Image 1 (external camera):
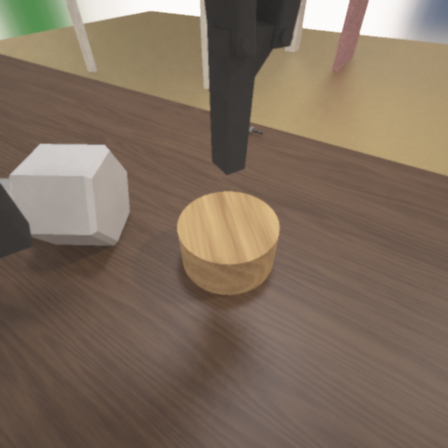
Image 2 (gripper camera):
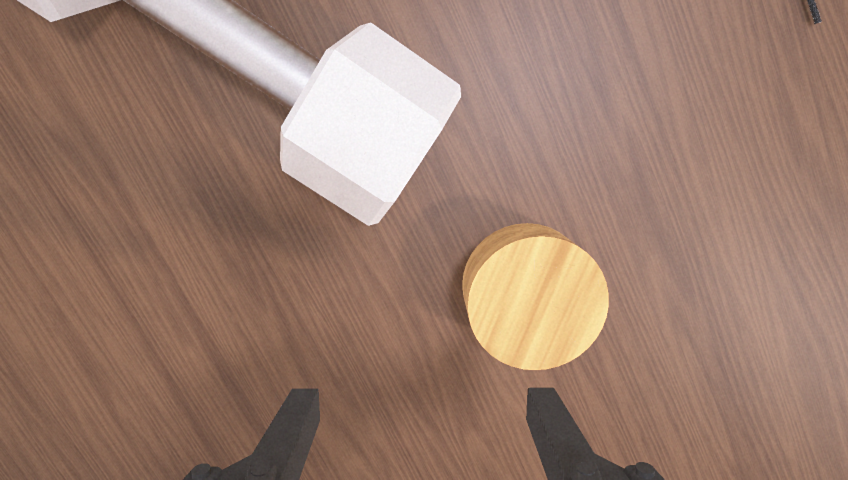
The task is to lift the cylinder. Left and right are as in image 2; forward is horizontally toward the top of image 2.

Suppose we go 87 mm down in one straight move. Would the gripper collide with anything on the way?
Yes
